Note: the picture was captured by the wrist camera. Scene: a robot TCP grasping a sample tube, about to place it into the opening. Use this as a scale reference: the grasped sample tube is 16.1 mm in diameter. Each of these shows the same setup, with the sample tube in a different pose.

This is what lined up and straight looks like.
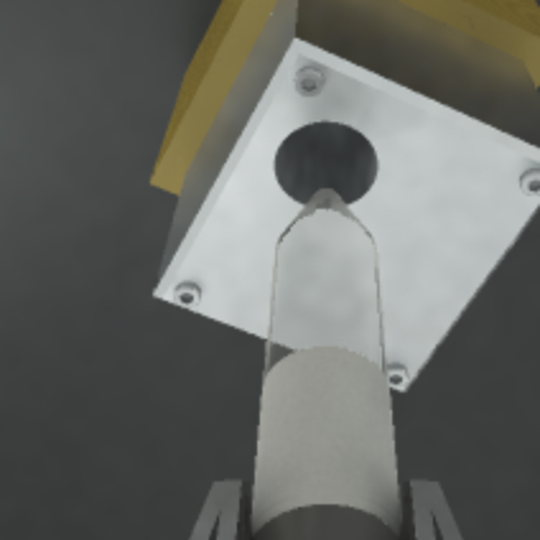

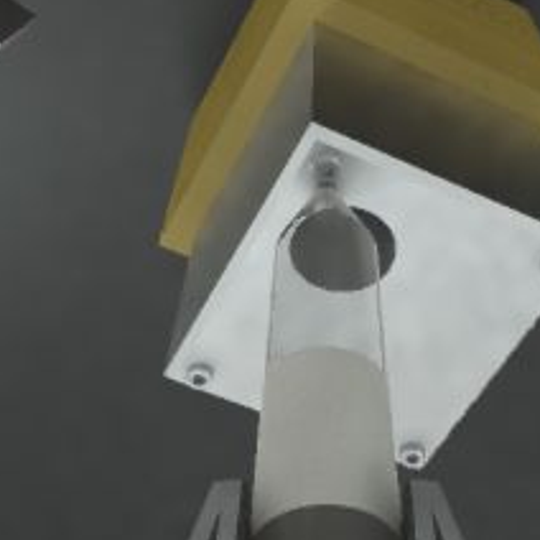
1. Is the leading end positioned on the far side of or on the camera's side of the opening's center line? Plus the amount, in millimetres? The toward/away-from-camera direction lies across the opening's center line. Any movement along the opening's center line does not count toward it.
12 mm to the camera's side
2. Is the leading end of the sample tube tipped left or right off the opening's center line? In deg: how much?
0°
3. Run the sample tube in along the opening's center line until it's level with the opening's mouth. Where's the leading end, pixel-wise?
(325, 195)

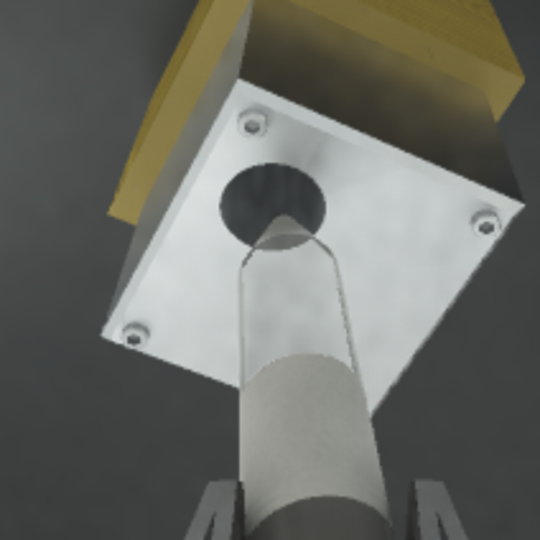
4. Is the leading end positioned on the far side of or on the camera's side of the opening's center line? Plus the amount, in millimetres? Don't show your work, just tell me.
0 mm
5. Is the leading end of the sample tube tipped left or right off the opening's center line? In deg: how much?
6° left
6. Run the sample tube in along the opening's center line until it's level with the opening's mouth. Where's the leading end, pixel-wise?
(284, 209)

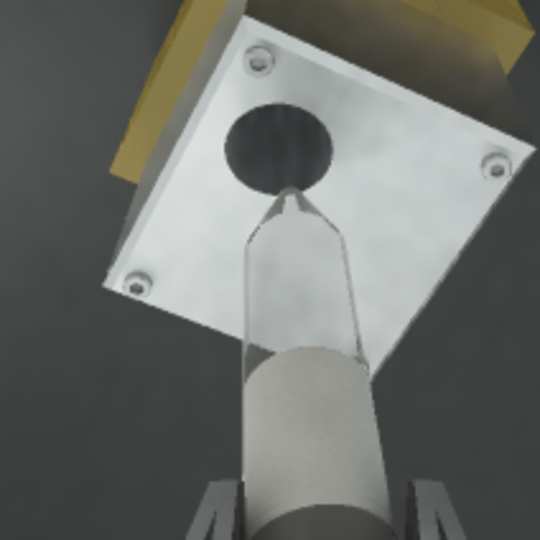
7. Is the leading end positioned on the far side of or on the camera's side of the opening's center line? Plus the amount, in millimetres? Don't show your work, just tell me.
6 mm to the far side
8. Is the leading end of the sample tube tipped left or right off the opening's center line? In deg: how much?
5° left
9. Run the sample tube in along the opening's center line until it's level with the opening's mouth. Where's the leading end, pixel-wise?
(291, 179)

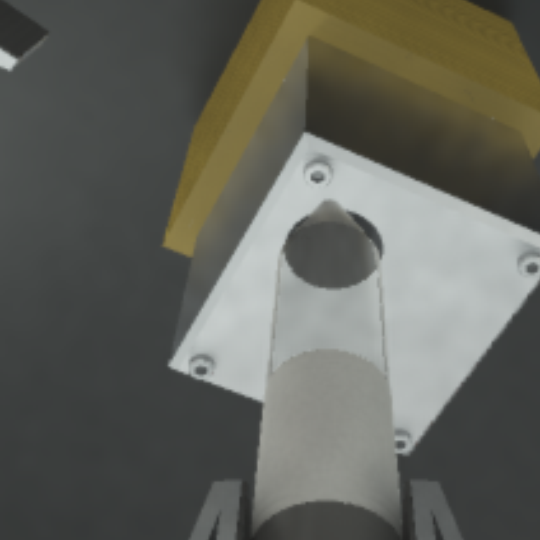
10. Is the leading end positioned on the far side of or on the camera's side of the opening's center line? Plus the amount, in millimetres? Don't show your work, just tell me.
17 mm to the camera's side
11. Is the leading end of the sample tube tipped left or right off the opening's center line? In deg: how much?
1° right
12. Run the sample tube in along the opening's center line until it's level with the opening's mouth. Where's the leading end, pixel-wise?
(329, 173)

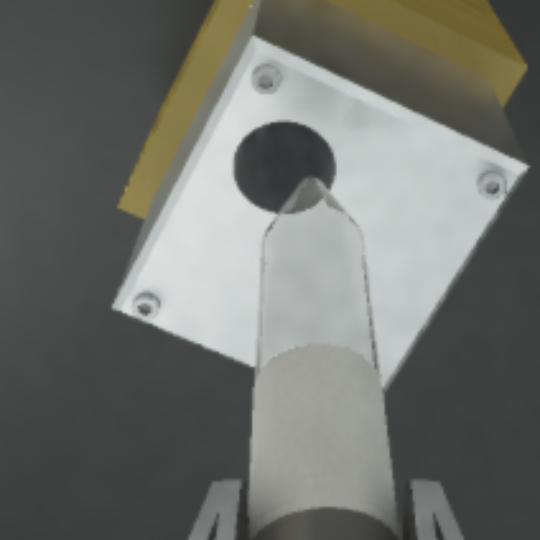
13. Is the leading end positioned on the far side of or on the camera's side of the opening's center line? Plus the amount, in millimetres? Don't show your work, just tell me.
2 mm to the camera's side
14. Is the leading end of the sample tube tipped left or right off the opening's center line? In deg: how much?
3° left
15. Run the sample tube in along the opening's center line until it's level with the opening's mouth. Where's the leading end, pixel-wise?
(311, 157)

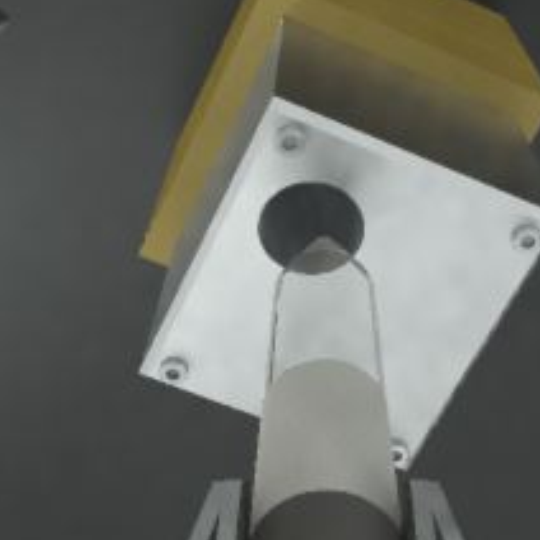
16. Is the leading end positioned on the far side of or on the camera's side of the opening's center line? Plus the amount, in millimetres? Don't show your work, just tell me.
2 mm to the far side
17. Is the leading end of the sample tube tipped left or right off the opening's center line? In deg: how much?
0°
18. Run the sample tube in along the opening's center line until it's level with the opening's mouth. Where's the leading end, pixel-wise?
(324, 238)

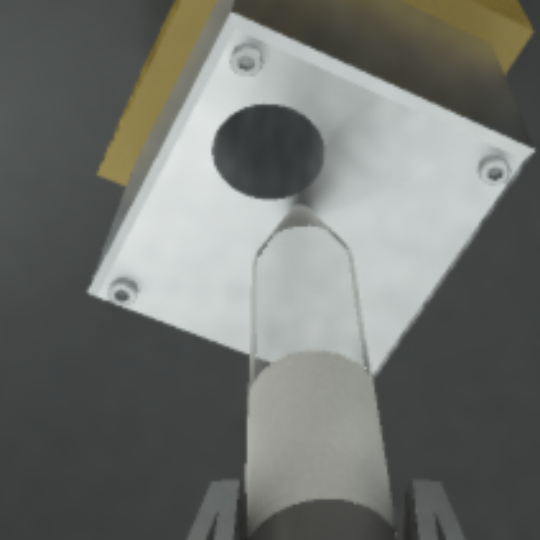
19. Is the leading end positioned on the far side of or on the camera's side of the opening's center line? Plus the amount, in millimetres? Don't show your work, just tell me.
12 mm to the far side
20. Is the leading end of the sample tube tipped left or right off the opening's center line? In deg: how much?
4° left
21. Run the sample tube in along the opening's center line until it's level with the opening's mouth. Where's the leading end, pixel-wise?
(300, 212)
